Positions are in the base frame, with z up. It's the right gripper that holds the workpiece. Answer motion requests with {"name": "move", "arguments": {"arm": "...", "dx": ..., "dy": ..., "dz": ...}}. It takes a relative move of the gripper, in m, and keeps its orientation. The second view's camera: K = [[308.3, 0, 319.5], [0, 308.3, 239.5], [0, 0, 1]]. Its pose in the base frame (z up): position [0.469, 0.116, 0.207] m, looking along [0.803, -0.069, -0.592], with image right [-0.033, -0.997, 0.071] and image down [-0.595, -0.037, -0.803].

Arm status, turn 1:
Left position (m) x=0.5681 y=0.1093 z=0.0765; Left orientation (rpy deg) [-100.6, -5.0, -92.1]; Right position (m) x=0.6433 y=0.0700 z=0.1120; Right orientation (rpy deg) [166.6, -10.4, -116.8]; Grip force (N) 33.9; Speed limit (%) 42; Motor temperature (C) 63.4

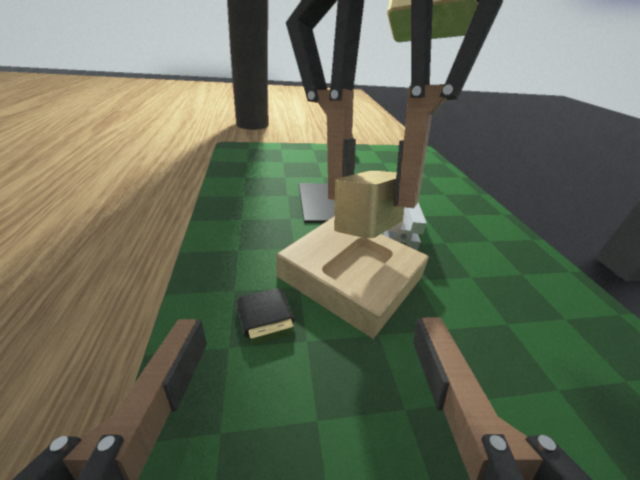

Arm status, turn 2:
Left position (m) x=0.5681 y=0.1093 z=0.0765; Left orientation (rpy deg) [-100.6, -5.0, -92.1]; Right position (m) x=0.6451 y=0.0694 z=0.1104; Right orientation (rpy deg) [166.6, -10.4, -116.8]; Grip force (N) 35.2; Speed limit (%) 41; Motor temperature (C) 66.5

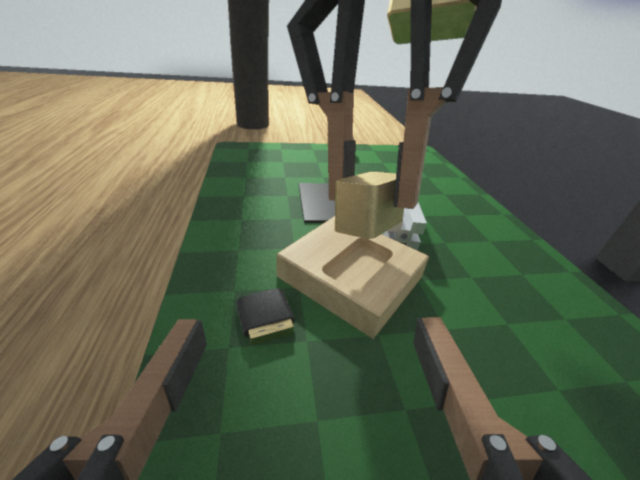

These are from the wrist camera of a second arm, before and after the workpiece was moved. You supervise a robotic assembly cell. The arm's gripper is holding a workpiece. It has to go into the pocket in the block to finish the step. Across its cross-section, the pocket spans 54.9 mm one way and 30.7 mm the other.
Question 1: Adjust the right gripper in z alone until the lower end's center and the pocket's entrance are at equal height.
{"name": "move", "arguments": {"arm": "right", "dx": 0.0000, "dy": 0.0000, "dz": -0.0270}}
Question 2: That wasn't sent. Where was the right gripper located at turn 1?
x=0.6433 y=0.0700 z=0.1120
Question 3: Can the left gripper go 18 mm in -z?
{"name": "move", "arguments": {"arm": "left", "dx": 0.0000, "dy": 0.0000, "dz": -0.0180}}
